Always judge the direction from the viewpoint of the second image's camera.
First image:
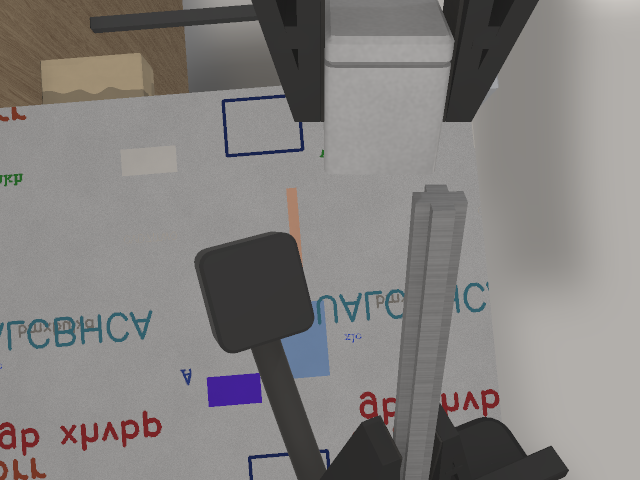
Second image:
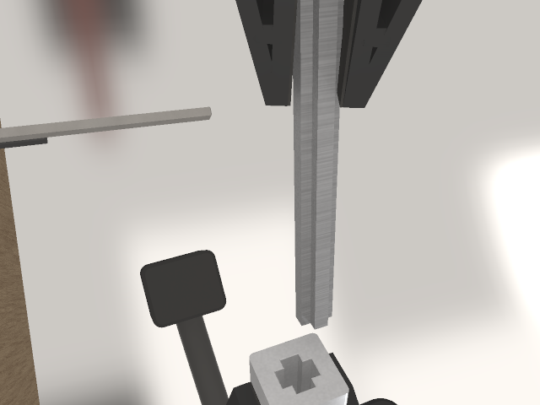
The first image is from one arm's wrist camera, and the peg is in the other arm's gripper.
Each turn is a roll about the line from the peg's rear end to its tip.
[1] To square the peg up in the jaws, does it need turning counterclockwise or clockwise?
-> clockwise
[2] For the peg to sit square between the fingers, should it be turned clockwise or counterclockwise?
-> clockwise
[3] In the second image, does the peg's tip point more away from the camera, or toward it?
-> away
